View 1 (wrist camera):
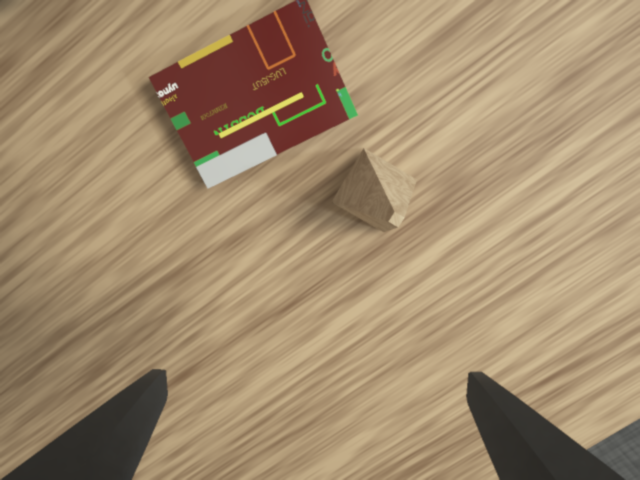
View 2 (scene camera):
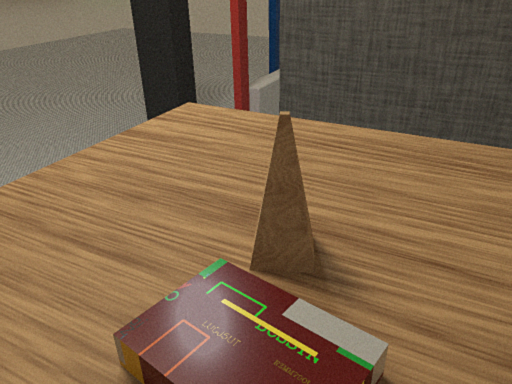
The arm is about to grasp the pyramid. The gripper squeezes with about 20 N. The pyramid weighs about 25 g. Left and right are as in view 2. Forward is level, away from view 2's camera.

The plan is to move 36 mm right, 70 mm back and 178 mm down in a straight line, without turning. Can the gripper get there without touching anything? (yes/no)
no
